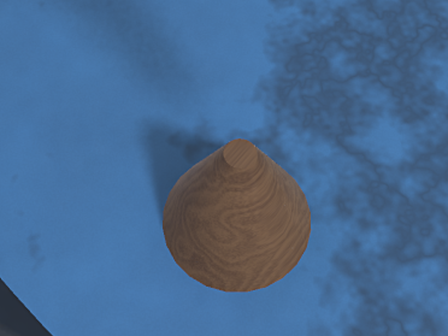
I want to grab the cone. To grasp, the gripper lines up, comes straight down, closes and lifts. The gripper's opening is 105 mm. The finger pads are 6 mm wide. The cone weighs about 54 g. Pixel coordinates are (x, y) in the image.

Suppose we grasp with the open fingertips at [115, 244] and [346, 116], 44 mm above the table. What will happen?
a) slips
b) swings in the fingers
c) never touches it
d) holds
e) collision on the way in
d
